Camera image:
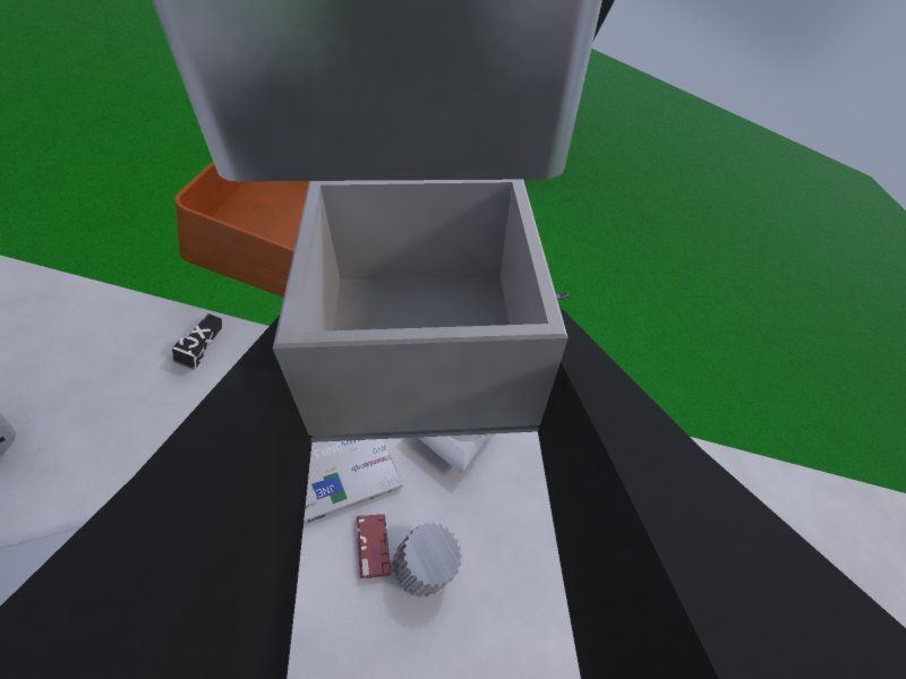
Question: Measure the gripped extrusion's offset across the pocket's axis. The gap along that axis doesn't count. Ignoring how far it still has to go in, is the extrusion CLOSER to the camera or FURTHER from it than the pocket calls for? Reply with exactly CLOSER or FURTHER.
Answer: CLOSER
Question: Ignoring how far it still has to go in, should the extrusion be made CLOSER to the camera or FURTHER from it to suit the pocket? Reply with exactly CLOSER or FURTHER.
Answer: FURTHER
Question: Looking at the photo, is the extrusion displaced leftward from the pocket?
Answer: Yes
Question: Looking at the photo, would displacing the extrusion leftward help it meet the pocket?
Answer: No
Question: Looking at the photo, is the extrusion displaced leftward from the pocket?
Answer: Yes
